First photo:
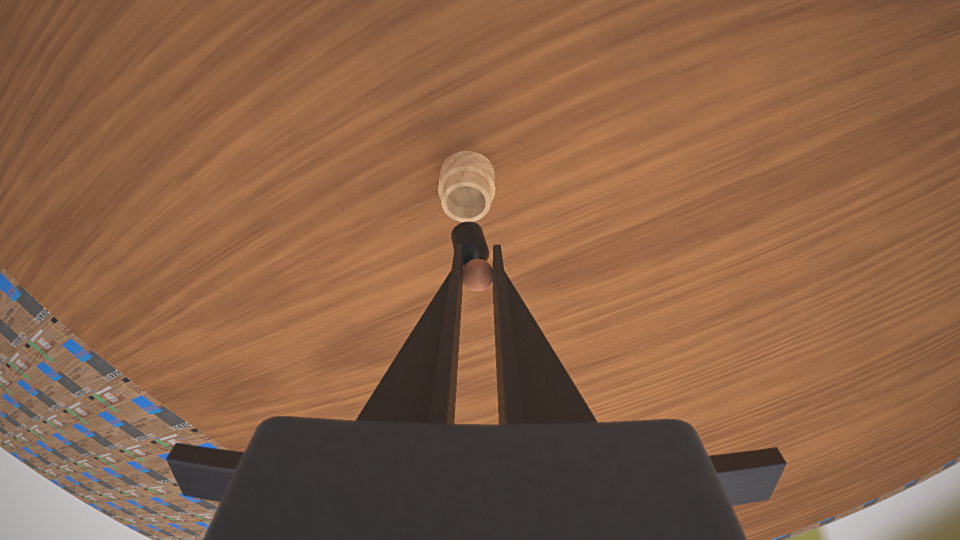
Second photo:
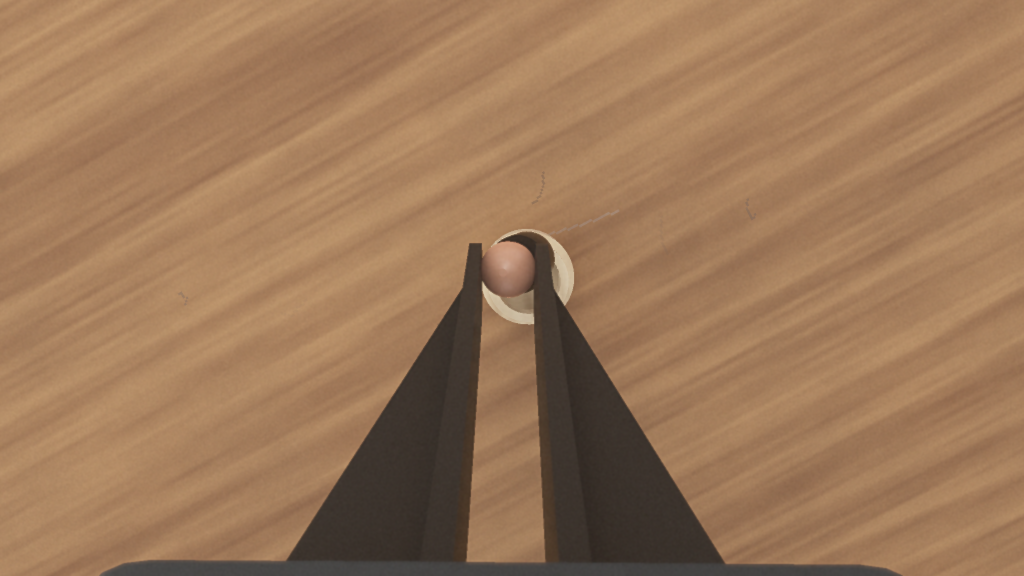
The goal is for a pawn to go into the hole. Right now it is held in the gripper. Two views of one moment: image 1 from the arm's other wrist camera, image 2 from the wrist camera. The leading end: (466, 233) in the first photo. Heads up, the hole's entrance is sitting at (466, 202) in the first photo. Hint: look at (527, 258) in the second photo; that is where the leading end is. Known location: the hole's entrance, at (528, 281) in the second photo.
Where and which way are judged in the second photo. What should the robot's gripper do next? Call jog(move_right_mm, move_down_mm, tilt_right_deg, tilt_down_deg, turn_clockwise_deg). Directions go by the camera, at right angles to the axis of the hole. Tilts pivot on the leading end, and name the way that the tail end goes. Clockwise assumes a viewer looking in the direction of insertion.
jog(0.4, 6.7, 11, -1, 0)
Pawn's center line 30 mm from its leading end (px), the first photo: (480, 284)
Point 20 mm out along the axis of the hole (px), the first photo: (464, 232)
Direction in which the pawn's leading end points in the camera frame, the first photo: [-0.18, -0.65, 0.74]
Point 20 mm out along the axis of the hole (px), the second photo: (530, 291)
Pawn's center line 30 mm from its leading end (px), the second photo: (503, 272)
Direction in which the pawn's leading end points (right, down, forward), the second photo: [0.18, -0.12, 0.98]
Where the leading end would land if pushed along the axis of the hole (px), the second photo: (526, 254)
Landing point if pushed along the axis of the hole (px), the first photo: (467, 216)
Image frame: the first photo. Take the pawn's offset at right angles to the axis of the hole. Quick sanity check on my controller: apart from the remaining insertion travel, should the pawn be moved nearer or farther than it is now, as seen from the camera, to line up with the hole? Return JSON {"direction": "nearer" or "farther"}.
{"direction": "nearer"}
